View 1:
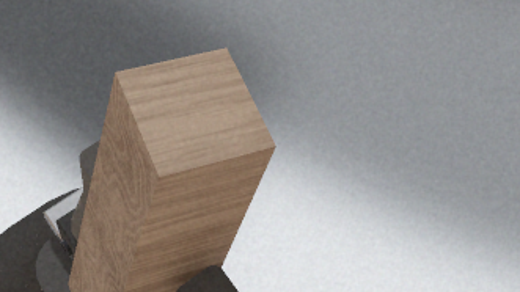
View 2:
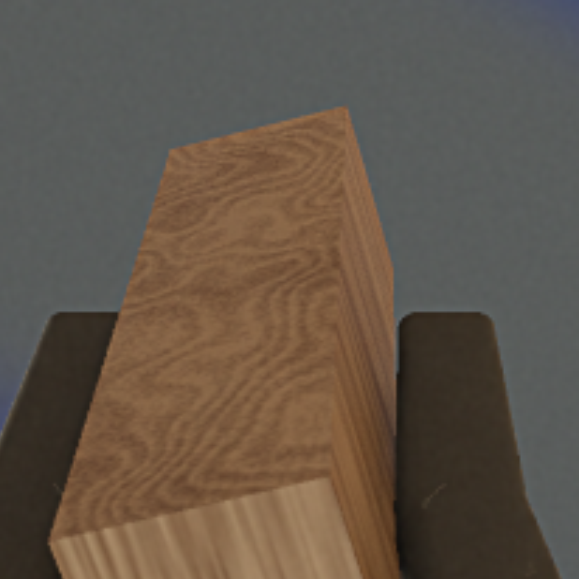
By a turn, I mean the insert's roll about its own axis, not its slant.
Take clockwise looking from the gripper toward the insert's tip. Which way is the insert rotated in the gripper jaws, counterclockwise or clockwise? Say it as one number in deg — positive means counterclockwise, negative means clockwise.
14
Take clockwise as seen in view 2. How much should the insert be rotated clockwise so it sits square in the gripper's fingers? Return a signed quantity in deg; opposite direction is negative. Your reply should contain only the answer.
14
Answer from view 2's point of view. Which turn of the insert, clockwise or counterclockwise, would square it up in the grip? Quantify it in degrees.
Clockwise, 14 degrees
